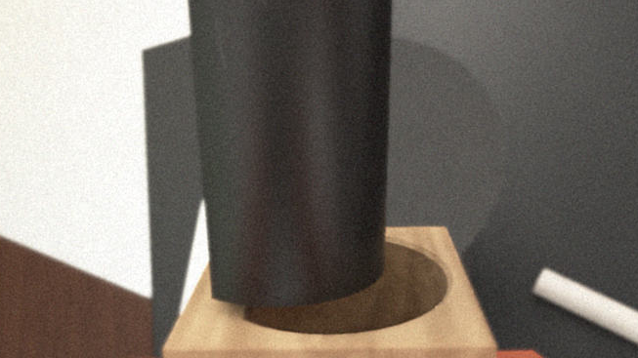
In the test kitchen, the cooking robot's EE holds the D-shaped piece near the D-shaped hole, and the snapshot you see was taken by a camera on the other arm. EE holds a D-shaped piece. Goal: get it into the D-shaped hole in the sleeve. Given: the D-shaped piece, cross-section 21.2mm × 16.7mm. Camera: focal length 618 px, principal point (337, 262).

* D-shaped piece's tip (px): (284, 263)
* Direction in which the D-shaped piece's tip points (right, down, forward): [0.00, 0.93, 0.37]
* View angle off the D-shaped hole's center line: 65.1 degrees
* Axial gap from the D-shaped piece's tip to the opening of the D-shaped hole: 1.1 mm
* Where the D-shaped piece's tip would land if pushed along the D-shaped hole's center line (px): (284, 273)
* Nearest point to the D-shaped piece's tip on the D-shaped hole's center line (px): (331, 264)
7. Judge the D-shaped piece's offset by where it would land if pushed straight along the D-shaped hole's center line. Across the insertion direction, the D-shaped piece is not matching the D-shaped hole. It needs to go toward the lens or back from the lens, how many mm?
Toward the lens, 0.7 mm.
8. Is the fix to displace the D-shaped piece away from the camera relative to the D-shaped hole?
No
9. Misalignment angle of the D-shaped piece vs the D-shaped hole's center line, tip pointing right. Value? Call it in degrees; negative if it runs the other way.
-1.1
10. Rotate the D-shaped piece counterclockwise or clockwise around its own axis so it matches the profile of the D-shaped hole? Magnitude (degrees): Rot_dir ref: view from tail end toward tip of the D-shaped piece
Clockwise, 1.0 degrees
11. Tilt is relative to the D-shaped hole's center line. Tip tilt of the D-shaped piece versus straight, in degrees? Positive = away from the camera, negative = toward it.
-2.2°
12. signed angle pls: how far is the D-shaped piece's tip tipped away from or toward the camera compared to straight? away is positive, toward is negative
-2.2°
